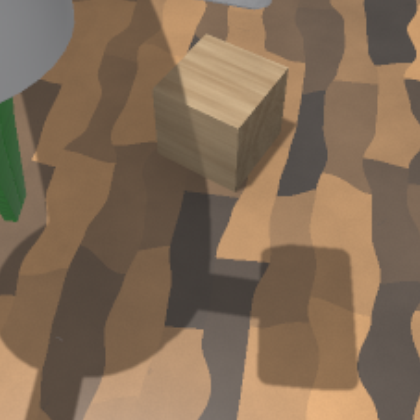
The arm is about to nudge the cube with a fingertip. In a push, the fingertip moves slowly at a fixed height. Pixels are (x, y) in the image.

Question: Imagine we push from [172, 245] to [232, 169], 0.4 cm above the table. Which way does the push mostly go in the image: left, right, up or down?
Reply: up

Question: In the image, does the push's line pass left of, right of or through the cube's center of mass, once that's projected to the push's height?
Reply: Right of it

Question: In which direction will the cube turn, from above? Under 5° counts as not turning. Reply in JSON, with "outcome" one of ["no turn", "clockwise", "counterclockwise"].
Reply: {"outcome": "counterclockwise"}
